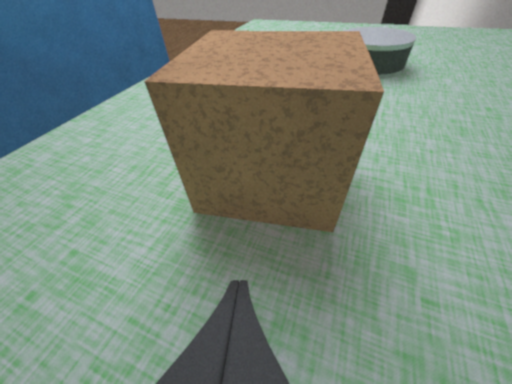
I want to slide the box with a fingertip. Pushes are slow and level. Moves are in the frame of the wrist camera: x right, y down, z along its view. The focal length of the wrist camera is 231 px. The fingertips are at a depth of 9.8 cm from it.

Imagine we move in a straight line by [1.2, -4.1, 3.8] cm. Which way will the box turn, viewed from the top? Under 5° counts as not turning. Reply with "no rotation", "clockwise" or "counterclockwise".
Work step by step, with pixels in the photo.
The push goes from [239, 283] to [264, 188].
In the photo, it goes mostly up.
The center of mass is at [270, 128]. Projected to the push's height, it's at [270, 162].
The push's line passes through the center of mass.
Pushing up, through the center of mass, slides it with almost no turn.
Answer: no rotation

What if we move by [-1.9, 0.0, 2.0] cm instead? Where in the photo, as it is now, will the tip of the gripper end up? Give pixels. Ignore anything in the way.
[203, 267]
